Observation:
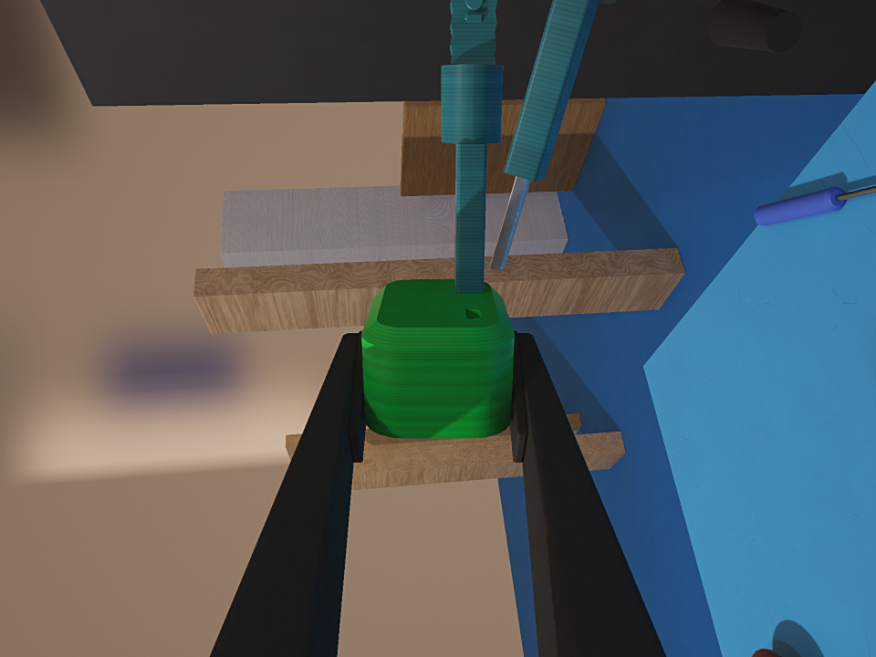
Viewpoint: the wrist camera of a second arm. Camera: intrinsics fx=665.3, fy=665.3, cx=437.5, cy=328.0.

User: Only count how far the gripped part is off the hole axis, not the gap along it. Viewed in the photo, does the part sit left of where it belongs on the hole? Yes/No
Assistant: No

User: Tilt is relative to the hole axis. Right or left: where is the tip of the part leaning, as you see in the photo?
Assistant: left
